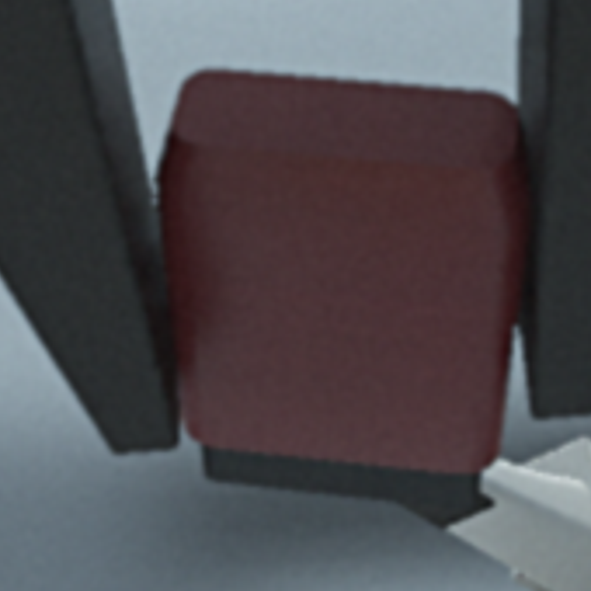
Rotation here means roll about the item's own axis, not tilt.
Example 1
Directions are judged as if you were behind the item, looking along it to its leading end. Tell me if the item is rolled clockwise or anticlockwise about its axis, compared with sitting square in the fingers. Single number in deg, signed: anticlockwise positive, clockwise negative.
-11
